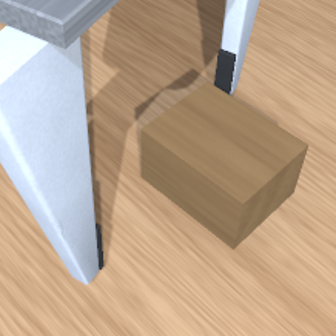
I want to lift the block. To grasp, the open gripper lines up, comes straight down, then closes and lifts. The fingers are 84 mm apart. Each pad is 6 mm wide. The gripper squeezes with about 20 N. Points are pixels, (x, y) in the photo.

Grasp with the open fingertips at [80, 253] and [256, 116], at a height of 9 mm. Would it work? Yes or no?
Yes
